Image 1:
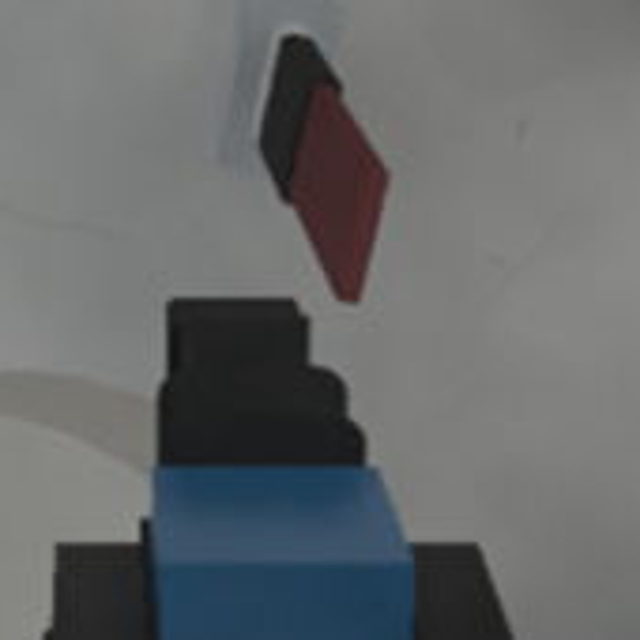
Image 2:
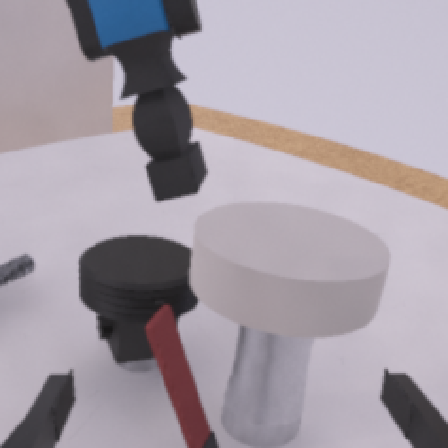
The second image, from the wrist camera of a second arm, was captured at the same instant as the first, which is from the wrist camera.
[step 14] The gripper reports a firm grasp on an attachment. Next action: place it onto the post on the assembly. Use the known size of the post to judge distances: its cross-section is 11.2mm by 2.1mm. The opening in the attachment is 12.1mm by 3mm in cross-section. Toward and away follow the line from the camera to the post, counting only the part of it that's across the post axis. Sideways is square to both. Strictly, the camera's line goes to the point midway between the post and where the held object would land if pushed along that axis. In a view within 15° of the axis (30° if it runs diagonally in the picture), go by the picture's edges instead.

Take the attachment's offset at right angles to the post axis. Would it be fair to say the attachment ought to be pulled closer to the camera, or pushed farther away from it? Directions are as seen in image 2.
pulled
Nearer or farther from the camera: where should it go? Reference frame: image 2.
nearer
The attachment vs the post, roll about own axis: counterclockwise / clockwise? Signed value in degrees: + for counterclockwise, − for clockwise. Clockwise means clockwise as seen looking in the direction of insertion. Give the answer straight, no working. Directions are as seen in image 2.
12
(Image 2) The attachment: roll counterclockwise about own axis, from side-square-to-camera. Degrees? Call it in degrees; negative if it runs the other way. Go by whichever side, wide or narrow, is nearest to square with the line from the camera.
-12
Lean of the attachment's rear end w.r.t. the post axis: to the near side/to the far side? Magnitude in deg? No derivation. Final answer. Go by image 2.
2° to the near side
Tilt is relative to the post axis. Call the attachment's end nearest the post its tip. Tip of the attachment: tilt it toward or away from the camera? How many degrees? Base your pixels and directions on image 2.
Toward, 2°
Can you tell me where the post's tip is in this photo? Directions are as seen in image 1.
[363, 238]
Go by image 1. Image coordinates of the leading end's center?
[230, 423]
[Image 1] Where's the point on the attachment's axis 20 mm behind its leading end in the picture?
[247, 507]
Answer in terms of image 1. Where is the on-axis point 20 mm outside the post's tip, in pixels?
[398, 303]
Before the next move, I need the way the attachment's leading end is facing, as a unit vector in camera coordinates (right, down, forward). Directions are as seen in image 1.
[-0.01, -0.28, 0.96]
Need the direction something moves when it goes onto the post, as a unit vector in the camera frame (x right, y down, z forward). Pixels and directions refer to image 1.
[-0.04, -0.31, 0.95]
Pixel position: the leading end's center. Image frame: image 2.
[183, 187]
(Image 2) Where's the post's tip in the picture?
[157, 314]
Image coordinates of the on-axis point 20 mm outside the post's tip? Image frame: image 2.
[129, 233]
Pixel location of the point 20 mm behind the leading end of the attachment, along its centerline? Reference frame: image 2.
[159, 100]
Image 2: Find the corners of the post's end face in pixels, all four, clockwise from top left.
[163, 305], [167, 304], [150, 325], [146, 325]
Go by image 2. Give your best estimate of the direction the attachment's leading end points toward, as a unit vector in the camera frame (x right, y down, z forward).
[0.25, 0.84, 0.48]
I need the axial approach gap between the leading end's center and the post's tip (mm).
26
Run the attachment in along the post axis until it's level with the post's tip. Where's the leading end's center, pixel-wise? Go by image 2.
[213, 291]
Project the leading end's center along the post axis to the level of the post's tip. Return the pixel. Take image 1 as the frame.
[204, 327]
